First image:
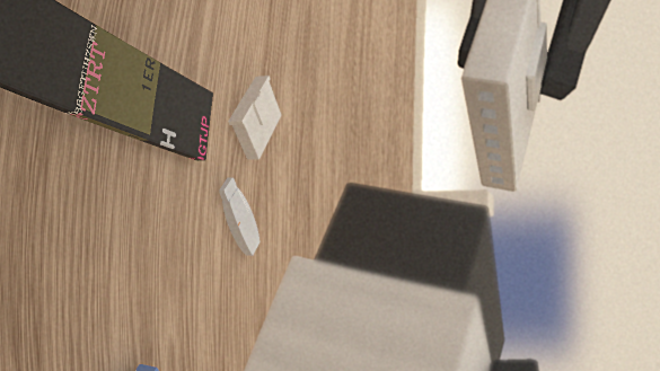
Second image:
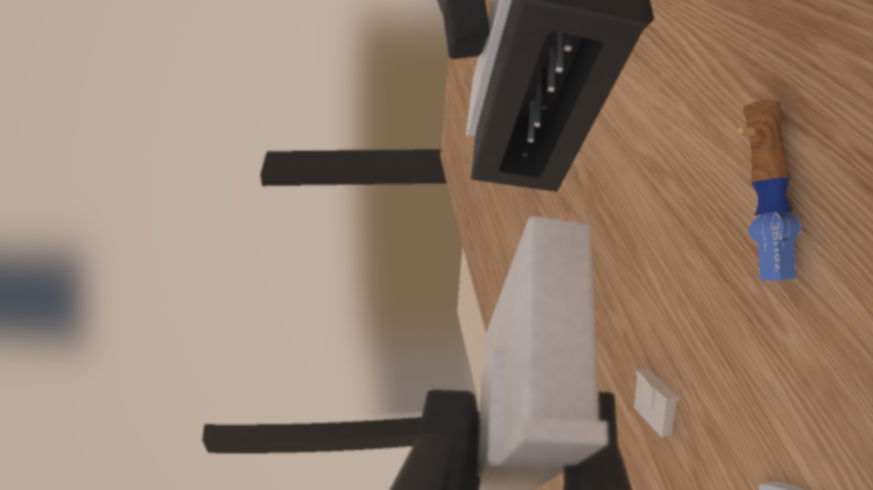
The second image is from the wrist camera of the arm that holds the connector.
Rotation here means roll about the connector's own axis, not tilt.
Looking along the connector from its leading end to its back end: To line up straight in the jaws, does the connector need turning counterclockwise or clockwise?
clockwise
